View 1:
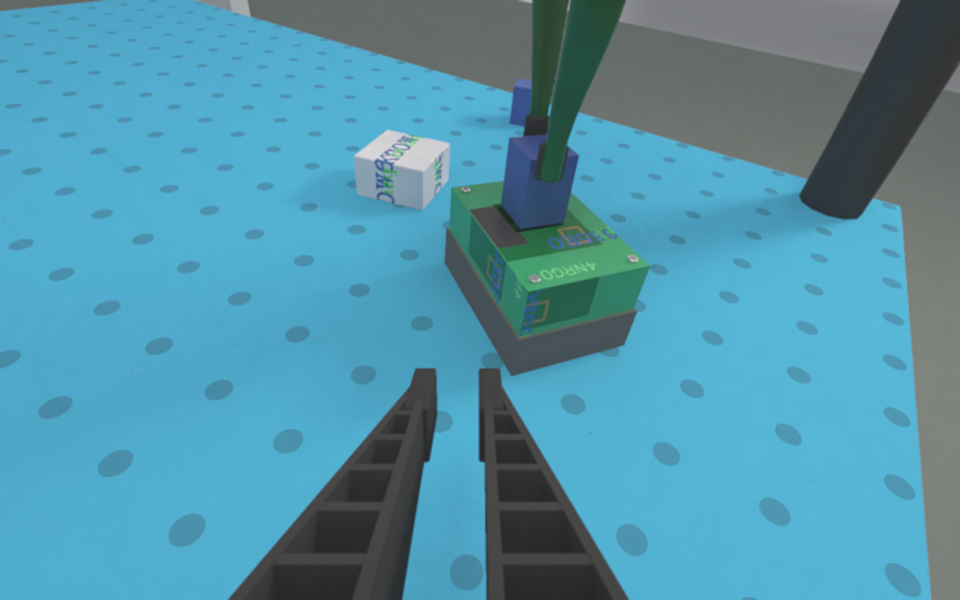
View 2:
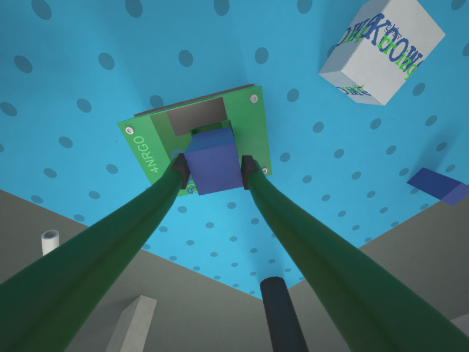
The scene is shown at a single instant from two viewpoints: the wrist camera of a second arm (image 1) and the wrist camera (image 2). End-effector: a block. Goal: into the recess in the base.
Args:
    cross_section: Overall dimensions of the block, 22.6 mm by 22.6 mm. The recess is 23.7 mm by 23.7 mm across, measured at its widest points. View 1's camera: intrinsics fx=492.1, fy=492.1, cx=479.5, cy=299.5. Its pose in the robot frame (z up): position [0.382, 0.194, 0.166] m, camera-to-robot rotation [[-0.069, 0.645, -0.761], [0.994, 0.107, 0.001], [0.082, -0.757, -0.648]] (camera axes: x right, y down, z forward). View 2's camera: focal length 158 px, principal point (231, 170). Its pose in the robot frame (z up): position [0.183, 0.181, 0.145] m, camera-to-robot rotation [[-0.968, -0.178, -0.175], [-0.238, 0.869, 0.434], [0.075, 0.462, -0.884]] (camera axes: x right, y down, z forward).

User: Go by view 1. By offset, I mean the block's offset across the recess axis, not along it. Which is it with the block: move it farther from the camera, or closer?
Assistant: Move it closer to the camera, 1.5 mm.

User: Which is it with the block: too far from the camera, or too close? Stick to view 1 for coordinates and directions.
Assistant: Too far from the camera, 1.5 mm.

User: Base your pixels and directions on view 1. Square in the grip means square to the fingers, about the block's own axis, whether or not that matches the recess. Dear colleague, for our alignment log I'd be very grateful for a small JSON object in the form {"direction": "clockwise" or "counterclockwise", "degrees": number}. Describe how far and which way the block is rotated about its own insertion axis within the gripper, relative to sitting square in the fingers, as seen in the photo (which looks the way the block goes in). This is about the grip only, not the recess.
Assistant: {"direction": "counterclockwise", "degrees": 14.8}

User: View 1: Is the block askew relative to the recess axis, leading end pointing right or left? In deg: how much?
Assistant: 0.0 degrees

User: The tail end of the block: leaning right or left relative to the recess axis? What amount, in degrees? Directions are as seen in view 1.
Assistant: 0.0 degrees

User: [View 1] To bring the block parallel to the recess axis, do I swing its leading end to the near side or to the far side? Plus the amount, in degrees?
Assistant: Near side, 0.4 degrees
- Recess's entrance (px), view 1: (528, 214)
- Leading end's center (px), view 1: (531, 212)
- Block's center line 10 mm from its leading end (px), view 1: (535, 194)
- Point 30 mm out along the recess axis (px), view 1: (538, 154)
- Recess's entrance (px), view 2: (215, 144)
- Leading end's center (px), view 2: (216, 147)
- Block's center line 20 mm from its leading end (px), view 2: (216, 160)
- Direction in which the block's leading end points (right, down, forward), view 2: [-0.07, -0.46, 0.89]
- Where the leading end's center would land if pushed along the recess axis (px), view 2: (216, 147)
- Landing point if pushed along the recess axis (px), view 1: (531, 213)
